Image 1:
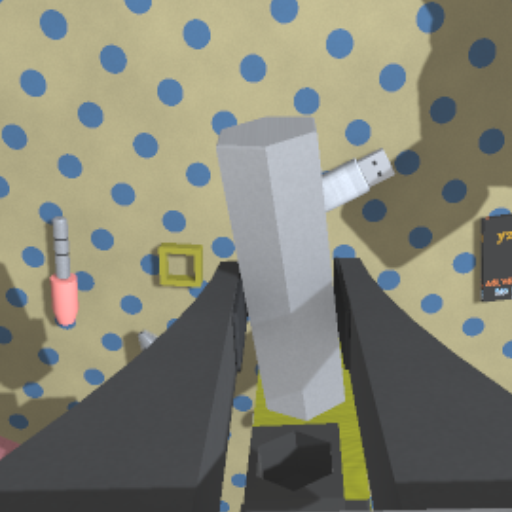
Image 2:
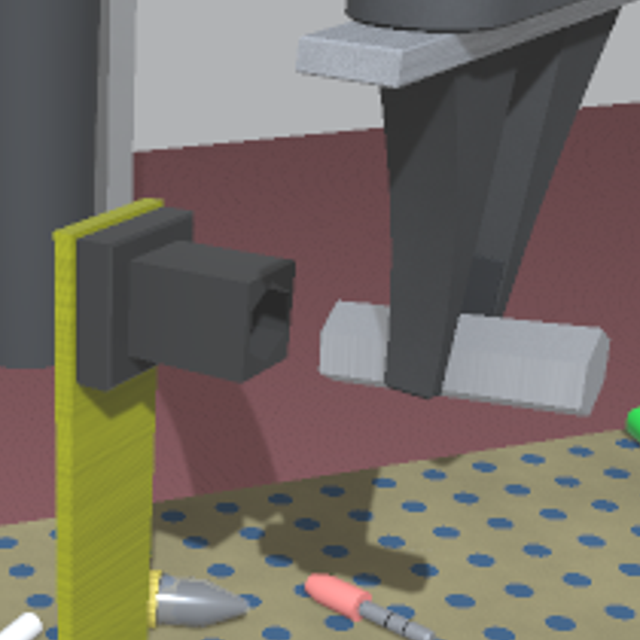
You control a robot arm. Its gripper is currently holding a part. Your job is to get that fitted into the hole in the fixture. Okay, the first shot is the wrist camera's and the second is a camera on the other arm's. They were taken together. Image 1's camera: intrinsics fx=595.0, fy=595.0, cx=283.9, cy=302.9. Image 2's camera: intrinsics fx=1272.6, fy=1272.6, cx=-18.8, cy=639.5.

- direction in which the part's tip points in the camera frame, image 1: [0.13, 0.84, 0.52]
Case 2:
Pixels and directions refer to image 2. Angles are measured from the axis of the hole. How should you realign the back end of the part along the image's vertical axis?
Tilt it down
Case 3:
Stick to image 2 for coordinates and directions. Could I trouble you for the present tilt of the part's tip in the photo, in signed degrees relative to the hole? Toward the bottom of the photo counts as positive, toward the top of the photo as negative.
+4.4°
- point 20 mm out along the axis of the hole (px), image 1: (288, 391)
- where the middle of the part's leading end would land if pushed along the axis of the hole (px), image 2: (261, 325)
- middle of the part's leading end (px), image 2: (334, 341)
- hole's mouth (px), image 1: (294, 459)
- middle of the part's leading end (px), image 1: (305, 391)
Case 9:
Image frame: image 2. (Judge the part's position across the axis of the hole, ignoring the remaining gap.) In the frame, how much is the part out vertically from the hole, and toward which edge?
1.2 mm, toward the bottom edge
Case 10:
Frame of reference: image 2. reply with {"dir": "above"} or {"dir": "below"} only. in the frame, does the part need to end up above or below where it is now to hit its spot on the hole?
{"dir": "above"}
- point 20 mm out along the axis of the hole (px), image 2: (342, 337)
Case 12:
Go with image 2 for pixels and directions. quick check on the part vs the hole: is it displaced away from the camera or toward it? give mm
toward the camera, 3.6 mm
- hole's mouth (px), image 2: (269, 322)
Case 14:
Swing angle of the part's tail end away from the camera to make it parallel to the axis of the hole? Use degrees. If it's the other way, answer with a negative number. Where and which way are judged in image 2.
-1.7
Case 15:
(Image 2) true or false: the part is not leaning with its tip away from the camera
true
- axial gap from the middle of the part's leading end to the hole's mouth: 0.0200 m
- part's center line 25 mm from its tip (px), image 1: (291, 297)
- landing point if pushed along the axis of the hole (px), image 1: (310, 458)
